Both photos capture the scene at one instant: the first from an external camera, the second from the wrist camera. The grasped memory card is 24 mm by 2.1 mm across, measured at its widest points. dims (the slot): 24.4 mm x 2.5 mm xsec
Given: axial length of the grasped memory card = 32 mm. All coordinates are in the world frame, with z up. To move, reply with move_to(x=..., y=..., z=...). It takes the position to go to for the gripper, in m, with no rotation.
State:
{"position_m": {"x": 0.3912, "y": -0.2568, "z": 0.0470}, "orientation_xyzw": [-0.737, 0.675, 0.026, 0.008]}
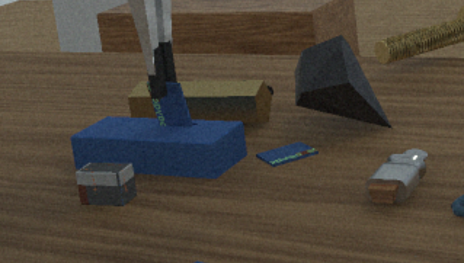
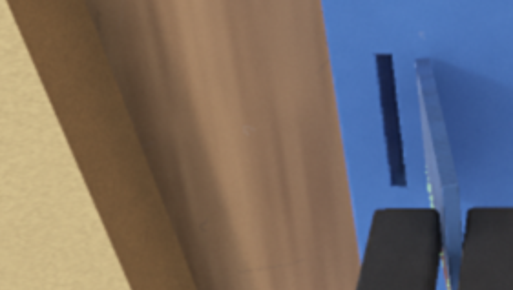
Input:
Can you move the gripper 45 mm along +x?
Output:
move_to(x=0.4362, y=-0.2568, z=0.0470)
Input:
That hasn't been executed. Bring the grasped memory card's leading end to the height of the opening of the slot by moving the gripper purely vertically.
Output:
move_to(x=0.3912, y=-0.2568, z=0.0465)
